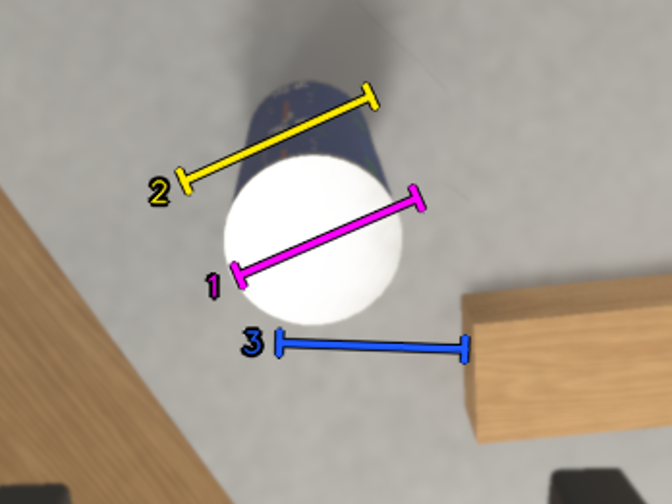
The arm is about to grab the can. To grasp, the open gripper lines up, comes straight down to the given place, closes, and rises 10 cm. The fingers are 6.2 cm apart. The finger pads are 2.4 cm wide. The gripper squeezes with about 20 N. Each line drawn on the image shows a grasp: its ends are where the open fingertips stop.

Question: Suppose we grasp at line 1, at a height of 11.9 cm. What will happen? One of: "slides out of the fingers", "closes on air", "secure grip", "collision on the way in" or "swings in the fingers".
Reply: secure grip
